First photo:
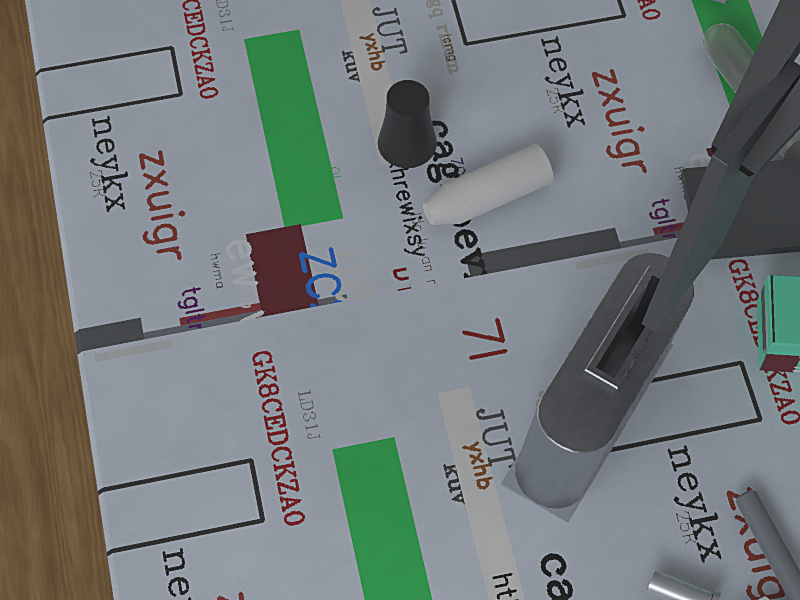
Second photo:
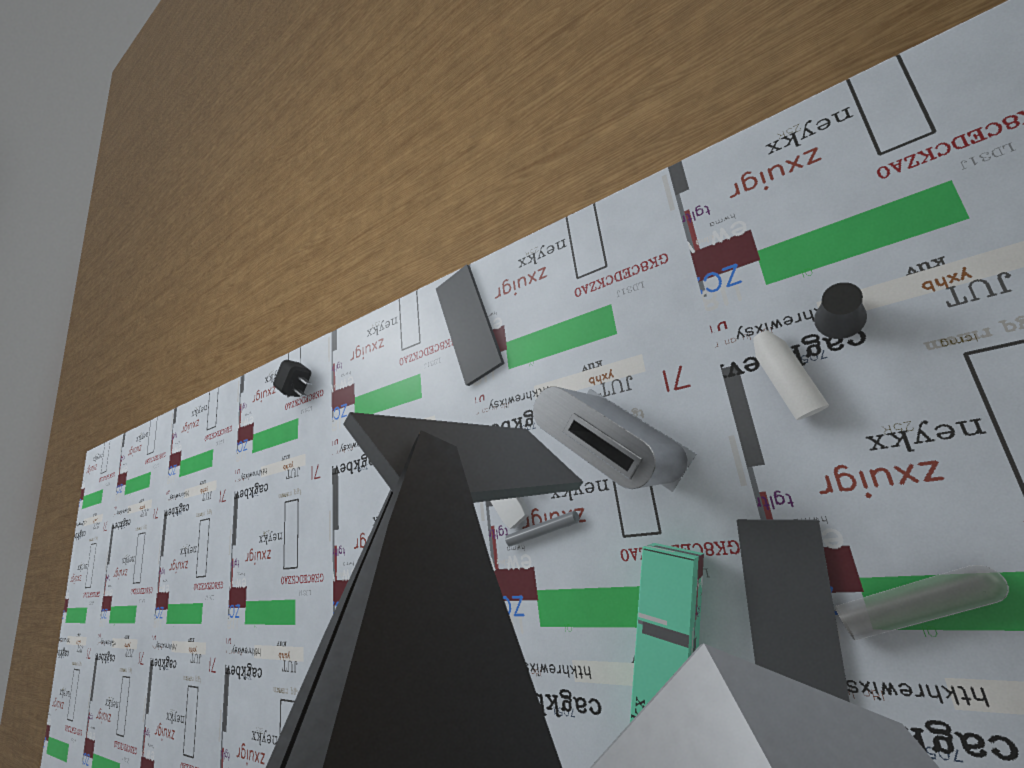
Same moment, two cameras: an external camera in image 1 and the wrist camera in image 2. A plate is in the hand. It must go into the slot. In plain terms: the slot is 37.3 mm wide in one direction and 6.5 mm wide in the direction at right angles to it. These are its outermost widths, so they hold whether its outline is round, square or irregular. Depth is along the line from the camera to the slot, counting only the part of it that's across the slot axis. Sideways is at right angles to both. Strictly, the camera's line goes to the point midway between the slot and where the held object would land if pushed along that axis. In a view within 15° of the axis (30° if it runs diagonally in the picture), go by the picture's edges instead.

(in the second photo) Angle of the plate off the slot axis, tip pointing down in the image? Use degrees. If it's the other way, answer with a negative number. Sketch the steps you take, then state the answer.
Tip at [551, 458]
50 mm back along its center line: [478, 458]
If it were straight, that would be at [476, 459]
The difference has a component of 1.6 px up in the image
At about 2.98 px/mm, that's 1.6 / 2.98 = 0.5 mm
Its back end leans asin(0.5 / 50) = 1° that way, so its tip points down in the image
Final answer: 1
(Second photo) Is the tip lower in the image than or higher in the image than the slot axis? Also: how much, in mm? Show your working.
Tip at [551, 458], slot at [599, 444]
Gap along the axis ≈ 38.7 mm
Pushed straight in, it lands at [591, 457]
Its miss has a component of 12.9 px down in the image
Scale that way ≈ 2.05 px/mm
Offset = 12.9 / 2.05 = 6.3 mm
Final answer: 6.3 mm lower
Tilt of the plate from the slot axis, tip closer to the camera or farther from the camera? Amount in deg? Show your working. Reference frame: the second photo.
If it were straight, the plate would be seen about 31° from end-on
It's seen about 30° from end-on
Its back end leans 31 - 30 = 1° closer to the camera, so its tip points farther from the camera
Final answer: 1° farther
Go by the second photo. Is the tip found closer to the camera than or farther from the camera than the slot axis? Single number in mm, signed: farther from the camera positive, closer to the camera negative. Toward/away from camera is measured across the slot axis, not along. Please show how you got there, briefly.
The second photo: tip at [551, 458], slot at [599, 444]
The first photo: tip at [681, 284], slot at [633, 325]
Let g be the gap along the axis, d the offset away from the second photo's camera, and s the offset downward in the second photo
s ≈ 6.3 mm
In the second photo it looks 20.1 mm out along the axis: 0.42 g + 0.91 d - 0.03 s = 20.1
In the first photo it looks 16.4 mm out along the axis: 0.45 g - 0.8 d + 0.4 s = 16.4
Solving: g = 38.7 mm, d = 4.4 mm
Final answer: 4.4
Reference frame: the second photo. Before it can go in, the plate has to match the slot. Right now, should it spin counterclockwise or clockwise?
counterclockwise
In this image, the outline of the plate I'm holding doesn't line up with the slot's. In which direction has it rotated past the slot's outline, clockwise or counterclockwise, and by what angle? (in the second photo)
Clockwise, 6°.
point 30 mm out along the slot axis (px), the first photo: [652, 283]
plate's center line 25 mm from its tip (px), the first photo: [699, 244]
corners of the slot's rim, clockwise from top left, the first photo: [652, 274], [670, 284], [614, 378], [595, 367]
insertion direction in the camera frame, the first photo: [-0.06, 0.42, 0.91]
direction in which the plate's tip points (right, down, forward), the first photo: [-0.05, 0.43, 0.90]
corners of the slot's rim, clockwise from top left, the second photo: [573, 419], [634, 460], [627, 471], [567, 430]
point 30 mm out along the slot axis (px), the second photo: [570, 443]
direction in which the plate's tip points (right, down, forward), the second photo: [0.57, 0.13, 0.81]
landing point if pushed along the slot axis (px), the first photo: [654, 338]
